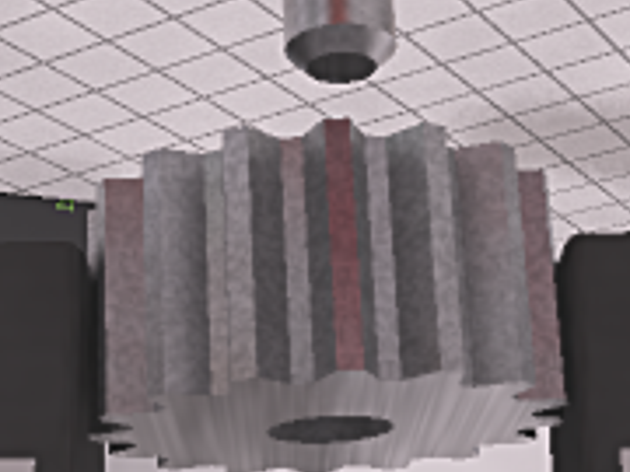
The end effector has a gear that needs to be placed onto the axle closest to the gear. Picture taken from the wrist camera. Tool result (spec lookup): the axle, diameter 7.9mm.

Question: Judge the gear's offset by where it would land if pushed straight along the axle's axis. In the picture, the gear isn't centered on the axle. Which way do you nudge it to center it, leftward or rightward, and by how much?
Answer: Rightward, 2.0 mm
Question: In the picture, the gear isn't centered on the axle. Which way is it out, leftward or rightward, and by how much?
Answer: Leftward, 2.0 mm
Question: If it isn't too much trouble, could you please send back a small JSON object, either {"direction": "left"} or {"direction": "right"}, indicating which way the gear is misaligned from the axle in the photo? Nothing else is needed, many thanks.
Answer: {"direction": "left"}
